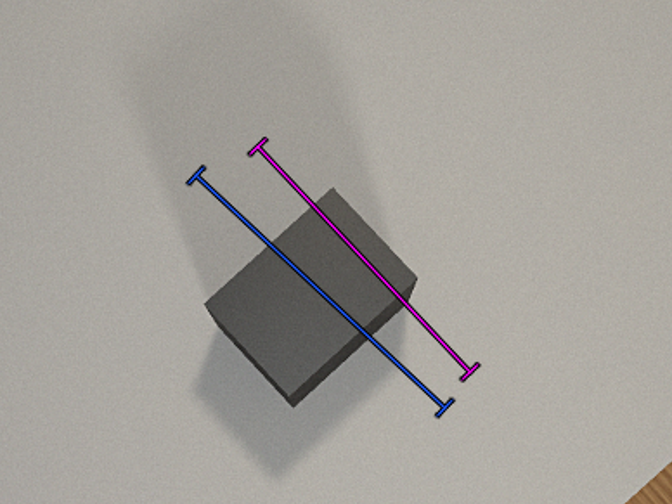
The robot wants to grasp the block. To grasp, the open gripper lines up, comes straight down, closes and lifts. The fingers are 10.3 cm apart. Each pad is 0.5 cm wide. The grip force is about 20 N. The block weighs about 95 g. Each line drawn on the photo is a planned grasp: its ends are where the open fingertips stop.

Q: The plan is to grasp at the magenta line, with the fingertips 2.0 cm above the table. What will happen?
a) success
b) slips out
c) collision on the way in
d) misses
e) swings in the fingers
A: a
